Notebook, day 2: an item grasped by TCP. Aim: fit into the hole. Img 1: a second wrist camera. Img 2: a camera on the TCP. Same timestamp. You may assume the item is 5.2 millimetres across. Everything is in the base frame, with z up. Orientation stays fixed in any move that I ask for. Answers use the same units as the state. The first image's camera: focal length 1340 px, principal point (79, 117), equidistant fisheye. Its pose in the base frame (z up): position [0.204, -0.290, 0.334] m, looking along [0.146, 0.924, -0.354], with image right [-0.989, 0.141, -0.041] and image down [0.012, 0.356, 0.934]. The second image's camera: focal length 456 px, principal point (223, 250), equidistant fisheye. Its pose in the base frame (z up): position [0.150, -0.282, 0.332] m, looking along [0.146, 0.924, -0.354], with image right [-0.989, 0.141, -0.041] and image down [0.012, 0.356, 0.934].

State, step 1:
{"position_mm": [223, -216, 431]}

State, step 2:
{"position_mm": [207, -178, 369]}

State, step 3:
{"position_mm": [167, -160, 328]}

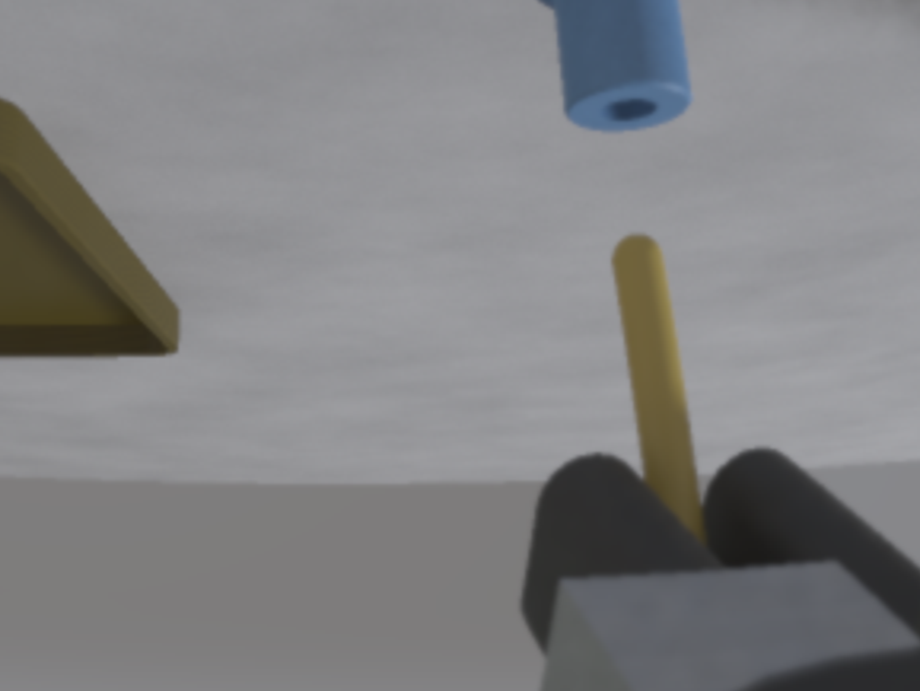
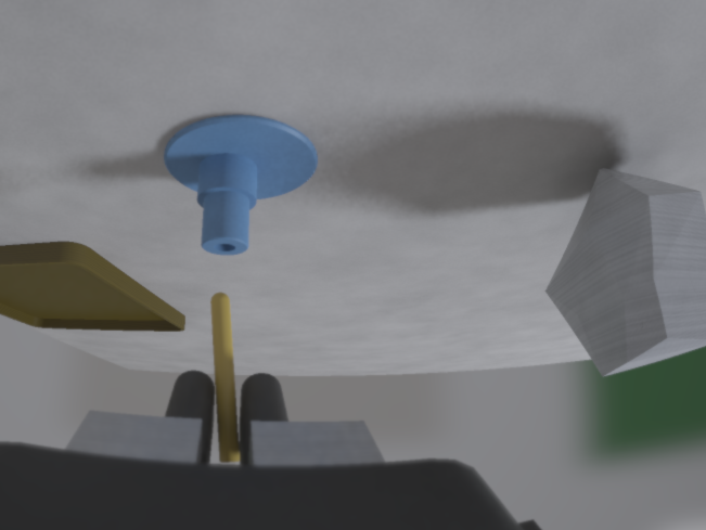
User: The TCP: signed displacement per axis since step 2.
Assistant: [-40, 18, -41]

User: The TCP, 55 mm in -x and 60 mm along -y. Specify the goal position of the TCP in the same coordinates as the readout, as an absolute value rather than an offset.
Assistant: [112, -220, 328]
